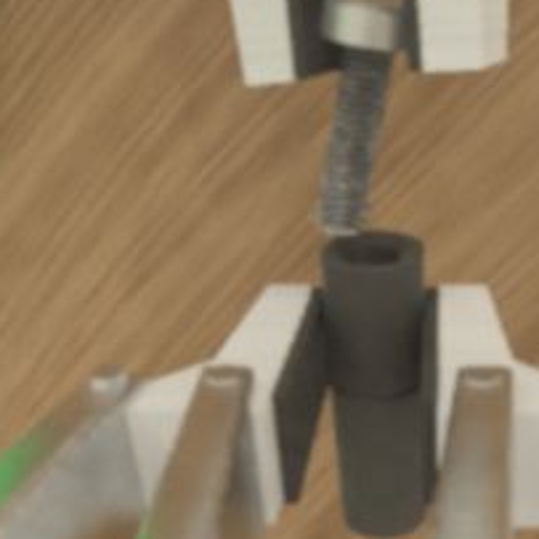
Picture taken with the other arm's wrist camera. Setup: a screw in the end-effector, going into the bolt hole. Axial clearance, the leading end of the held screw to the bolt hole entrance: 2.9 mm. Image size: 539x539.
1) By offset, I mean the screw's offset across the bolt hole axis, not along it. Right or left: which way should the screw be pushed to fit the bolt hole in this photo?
It should be pushed to the right.

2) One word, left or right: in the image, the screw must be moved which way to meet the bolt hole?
right

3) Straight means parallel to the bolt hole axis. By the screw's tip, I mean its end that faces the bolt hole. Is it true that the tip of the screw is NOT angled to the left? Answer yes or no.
no

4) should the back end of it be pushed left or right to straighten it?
left

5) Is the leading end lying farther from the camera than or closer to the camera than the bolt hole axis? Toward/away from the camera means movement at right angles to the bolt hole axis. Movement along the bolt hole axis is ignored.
Farther

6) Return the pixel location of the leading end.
(339, 226)

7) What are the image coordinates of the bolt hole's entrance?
(372, 249)

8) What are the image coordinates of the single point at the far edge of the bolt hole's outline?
(371, 237)

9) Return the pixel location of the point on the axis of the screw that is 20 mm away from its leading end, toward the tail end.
(361, 99)

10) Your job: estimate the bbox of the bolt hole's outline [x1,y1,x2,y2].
[340, 237, 403, 262]

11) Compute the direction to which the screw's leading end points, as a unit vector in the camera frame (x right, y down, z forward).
[-0.20, 0.86, 0.47]

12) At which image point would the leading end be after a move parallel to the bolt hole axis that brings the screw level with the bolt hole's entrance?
(340, 243)

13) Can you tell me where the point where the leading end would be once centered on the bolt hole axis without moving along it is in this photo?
(371, 231)
